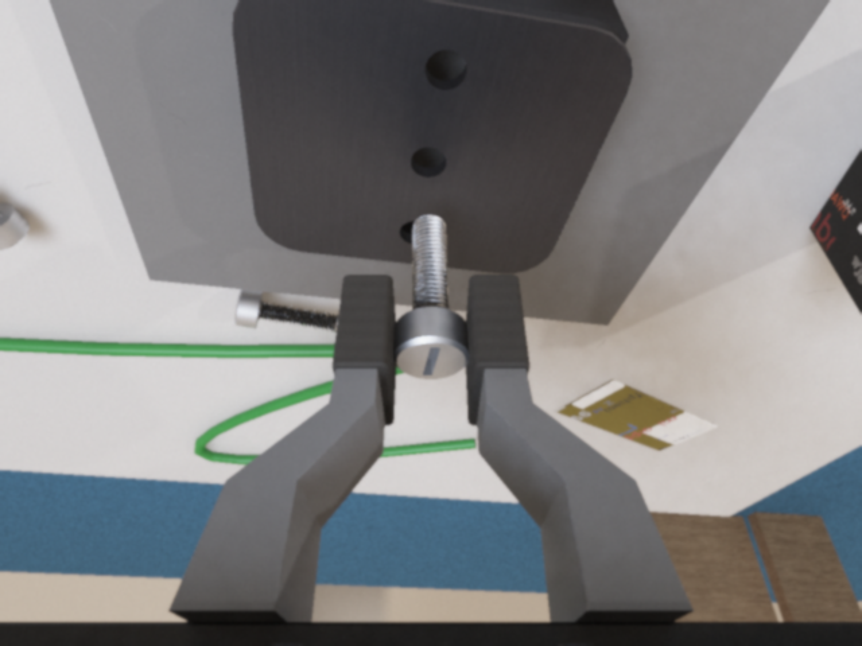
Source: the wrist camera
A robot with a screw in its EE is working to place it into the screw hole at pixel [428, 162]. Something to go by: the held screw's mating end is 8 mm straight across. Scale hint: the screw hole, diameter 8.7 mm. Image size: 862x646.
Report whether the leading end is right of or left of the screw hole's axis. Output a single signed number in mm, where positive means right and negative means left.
0.2
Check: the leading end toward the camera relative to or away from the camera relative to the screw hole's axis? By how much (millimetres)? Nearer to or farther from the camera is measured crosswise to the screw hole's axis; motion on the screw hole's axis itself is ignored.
away, 9.4 mm
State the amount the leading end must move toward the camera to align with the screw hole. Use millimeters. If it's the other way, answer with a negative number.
9.4
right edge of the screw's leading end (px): [445, 226]
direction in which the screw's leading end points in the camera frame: [-0.01, -0.80, 0.60]
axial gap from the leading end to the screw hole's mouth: 11.9 mm
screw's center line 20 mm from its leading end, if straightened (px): [429, 289]
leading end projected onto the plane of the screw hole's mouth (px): [429, 193]
